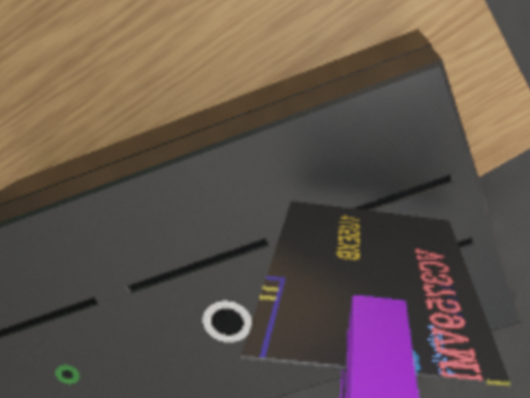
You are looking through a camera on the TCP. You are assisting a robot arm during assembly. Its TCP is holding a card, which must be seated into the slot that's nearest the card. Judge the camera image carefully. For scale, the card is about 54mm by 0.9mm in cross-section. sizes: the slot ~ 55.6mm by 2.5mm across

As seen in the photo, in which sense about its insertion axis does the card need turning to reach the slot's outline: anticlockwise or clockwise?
anticlockwise
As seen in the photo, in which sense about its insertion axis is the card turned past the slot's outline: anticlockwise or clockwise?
clockwise
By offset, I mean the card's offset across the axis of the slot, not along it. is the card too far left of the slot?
yes
